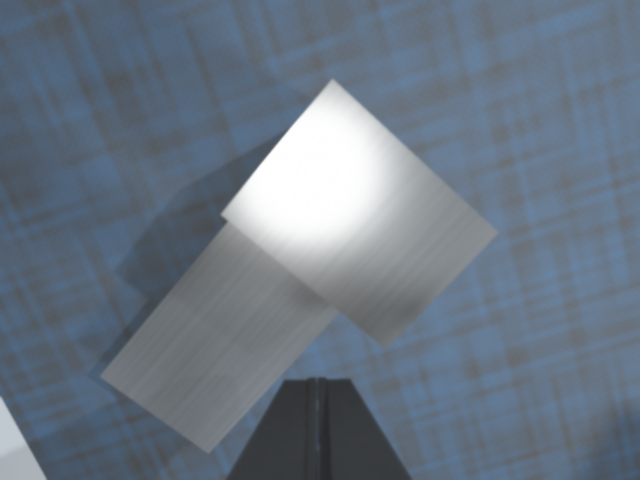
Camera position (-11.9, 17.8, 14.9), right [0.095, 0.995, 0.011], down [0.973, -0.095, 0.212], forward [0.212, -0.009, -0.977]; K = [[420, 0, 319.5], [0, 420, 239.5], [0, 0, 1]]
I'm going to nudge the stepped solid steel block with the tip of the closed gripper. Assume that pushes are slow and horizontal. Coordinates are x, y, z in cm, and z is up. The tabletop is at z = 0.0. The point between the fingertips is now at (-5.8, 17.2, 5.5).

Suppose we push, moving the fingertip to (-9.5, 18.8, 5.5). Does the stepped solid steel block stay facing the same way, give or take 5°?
No.

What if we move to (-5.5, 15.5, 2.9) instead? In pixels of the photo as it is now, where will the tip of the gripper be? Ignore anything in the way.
(263, 367)

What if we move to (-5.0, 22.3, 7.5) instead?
(566, 470)
